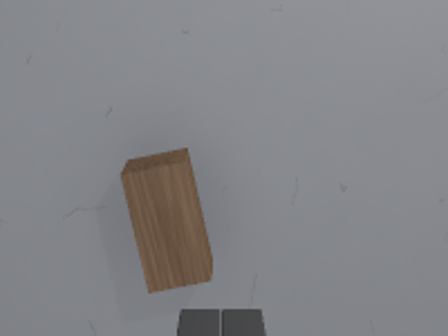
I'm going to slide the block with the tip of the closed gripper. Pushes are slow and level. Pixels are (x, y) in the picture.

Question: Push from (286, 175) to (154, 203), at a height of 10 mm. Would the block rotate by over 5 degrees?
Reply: Yes
